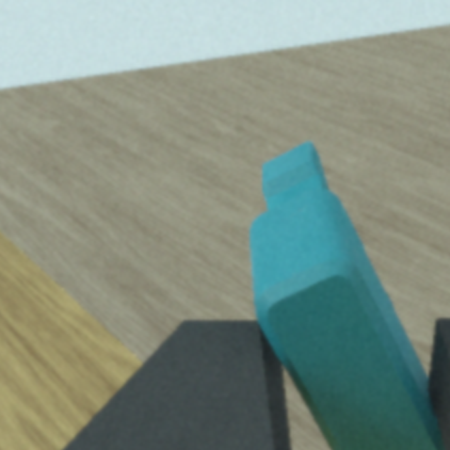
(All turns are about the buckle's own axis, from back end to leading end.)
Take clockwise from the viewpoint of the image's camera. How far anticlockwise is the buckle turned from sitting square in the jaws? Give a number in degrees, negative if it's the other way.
+28
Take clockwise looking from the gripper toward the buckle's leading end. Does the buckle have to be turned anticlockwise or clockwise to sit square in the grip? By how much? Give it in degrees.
clockwise, 28°
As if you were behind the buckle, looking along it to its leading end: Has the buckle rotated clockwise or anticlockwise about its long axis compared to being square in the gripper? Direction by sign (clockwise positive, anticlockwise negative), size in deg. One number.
-28
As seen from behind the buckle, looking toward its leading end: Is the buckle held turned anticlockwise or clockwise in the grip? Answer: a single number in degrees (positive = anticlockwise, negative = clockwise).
+28
